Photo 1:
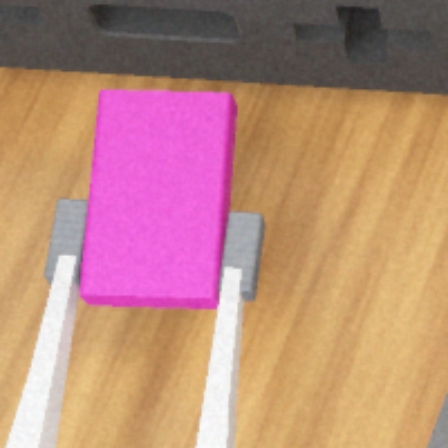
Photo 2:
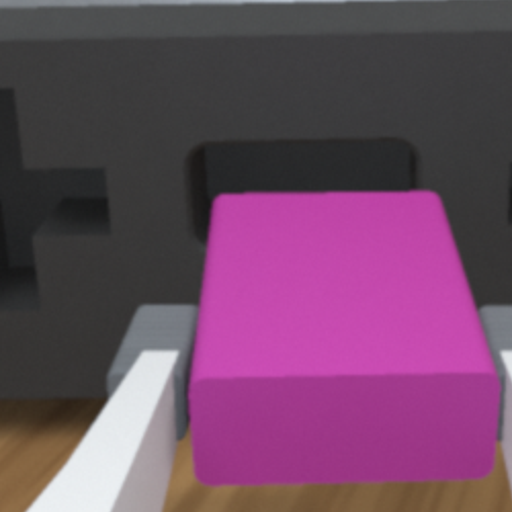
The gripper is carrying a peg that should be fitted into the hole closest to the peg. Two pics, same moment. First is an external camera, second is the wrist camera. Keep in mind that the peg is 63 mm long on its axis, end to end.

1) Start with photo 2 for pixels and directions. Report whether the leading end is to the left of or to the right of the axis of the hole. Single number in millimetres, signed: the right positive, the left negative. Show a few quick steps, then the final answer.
Leading end at [327, 237], hole at [304, 197]
Gap along the axis ≈ 24.8 mm
Pushed straight in, it lands at [328, 198]
Its miss has a component of 24.9 px to the right
Scale that way ≈ 5.0 px/mm
Offset = 24.9 / 5.0 = 5.0 mm
Answer: 5.0

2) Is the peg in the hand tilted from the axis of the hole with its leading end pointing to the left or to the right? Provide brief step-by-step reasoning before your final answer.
Leading end at [327, 237]
50 mm back along its center line: [340, 381]
If it were straight, that would be at [323, 347]
The difference has a component of 19.8 px to the right
At about 7.08 px/mm, that's 19.8 / 7.08 = 2.8 mm
Its tail end leans asin(2.8 / 50) = 3° that way, so its leading end points to the left
Answer: Left

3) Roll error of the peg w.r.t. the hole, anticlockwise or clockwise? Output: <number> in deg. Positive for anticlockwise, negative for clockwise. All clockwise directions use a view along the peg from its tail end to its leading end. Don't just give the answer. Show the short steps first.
Across its leading end, its midline runs from [214, 238] to [439, 235]
Matched to the hole, that would run from [214, 241] to [439, 233]
So it's rolled about 1° clockwise
Answer: -1

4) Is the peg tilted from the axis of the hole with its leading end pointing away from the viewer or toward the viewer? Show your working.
Leading end at [327, 237]
50 mm back along its center line: [340, 381]
If it were straight, that would be at [323, 347]
The difference has a component of 34.0 px away from the viewer
At about 6.47 px/mm, that's 34.0 / 6.47 = 5.3 mm
Its tail end leans asin(5.3 / 50) = 6° that way, so its leading end points toward the viewer
Answer: Toward

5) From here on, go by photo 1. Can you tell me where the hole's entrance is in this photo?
[164, 24]

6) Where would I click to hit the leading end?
[169, 99]

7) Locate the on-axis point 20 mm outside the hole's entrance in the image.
[155, 83]

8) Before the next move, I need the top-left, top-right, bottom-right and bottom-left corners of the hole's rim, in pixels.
[86, 5], [231, 13], [241, 42], [100, 34]

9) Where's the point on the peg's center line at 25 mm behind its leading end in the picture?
[162, 178]

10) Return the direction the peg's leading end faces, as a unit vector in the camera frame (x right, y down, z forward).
[0.03, -0.94, 0.35]

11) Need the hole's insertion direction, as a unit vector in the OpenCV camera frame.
[0.08, -0.89, 0.44]

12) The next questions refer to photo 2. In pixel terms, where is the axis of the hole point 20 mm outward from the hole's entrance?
[300, 227]

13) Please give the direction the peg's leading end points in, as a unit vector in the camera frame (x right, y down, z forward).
[-0.05, -0.46, 0.88]

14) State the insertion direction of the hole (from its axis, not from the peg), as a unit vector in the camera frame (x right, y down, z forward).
[-0.01, -0.36, 0.93]

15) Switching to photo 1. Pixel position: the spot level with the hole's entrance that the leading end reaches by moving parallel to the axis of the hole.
[180, 25]
